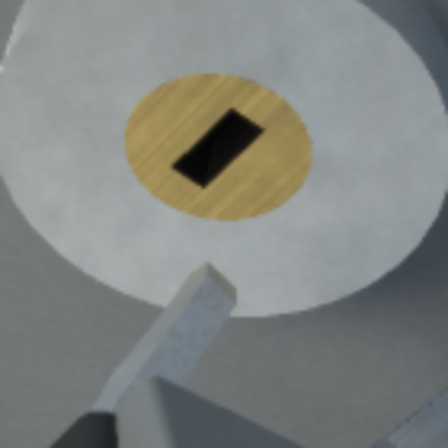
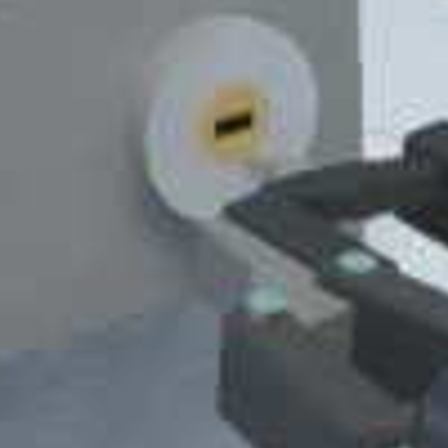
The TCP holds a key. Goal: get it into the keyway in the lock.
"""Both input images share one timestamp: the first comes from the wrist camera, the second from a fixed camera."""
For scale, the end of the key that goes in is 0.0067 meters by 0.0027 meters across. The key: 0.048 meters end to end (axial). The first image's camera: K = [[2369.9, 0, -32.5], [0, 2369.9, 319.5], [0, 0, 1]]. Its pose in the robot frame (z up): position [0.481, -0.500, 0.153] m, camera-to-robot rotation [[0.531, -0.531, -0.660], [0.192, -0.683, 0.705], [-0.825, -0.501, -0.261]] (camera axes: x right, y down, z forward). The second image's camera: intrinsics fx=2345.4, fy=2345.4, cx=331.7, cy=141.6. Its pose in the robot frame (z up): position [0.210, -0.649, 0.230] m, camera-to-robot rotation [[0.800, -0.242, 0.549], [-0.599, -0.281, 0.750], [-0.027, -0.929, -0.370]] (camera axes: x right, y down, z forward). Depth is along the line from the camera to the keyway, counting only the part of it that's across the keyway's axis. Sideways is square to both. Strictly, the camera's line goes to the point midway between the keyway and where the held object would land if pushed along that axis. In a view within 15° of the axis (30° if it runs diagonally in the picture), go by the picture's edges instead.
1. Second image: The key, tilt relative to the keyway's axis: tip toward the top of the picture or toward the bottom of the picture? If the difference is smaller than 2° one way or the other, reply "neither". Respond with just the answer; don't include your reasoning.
down

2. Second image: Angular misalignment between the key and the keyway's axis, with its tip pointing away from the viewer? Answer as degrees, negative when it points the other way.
+19

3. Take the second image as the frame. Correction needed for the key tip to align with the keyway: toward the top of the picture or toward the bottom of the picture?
up

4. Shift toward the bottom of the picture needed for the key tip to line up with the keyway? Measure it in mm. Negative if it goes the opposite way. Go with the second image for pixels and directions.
-4.2
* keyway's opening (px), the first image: (217, 148)
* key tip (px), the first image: (214, 281)
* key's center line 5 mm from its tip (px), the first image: (180, 329)
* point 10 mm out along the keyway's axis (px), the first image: (199, 247)
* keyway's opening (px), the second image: (233, 124)
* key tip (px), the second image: (252, 164)
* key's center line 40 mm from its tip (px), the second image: (361, 193)
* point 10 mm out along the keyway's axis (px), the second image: (272, 143)
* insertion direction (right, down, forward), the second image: [-0.60, -0.28, 0.75]
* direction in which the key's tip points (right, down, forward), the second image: [-0.39, -0.09, 0.92]
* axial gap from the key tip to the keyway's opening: 8.7 mm
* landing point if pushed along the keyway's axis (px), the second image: (219, 148)
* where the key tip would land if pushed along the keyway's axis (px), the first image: (229, 195)
